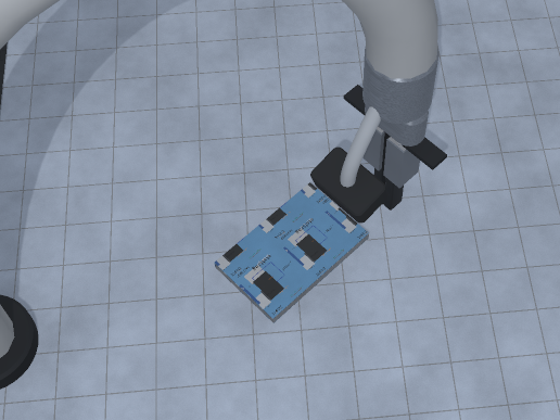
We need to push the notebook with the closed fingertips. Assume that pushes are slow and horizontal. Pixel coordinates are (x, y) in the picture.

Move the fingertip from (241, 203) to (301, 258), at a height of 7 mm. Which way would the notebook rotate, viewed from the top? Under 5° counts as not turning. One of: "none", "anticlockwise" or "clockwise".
none
